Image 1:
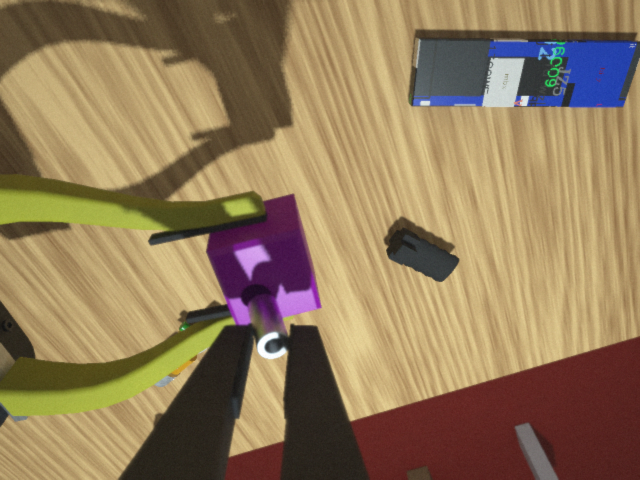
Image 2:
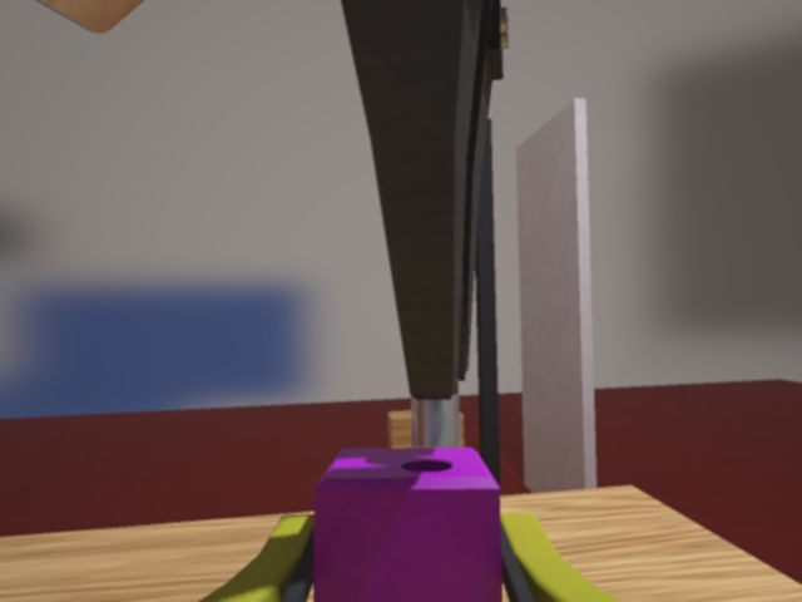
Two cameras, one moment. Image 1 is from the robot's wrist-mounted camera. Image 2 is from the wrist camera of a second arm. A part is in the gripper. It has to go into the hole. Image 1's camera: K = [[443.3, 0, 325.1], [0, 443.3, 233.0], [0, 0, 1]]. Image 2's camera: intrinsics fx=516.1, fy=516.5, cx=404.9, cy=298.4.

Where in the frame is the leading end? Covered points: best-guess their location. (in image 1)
(262, 306)
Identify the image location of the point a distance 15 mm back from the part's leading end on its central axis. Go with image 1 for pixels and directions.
(271, 336)
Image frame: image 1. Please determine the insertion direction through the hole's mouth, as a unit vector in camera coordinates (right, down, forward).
[-0.13, -0.48, 0.87]
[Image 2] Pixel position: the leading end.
(436, 446)
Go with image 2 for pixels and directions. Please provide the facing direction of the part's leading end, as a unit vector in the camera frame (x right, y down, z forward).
[0.01, 0.97, -0.25]
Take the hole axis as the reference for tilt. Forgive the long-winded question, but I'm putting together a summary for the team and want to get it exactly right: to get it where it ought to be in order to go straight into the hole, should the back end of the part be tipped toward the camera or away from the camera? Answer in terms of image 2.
Toward
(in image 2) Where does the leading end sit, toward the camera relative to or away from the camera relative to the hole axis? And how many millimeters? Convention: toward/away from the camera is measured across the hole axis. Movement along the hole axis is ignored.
away, 1.7 mm
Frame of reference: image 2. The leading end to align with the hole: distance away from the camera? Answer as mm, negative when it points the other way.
-1.7
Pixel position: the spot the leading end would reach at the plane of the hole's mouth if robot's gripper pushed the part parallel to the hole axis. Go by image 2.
(436, 464)
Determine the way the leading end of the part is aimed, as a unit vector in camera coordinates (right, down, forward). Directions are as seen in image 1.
[-0.28, -0.43, 0.85]
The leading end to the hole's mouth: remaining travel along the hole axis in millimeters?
3.4 mm
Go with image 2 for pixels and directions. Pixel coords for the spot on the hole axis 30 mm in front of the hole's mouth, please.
(424, 311)
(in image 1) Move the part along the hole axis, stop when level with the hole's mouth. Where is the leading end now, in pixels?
(262, 300)
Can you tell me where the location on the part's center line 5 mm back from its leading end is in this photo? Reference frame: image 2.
(435, 420)
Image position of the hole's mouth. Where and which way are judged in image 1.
(256, 296)
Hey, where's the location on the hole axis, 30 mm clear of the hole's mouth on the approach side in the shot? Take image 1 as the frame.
(255, 364)
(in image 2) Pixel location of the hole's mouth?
(426, 466)
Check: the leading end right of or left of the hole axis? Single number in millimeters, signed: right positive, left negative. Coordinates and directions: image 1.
+2.1
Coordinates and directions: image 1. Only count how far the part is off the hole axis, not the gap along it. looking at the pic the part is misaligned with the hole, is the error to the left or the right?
to the right
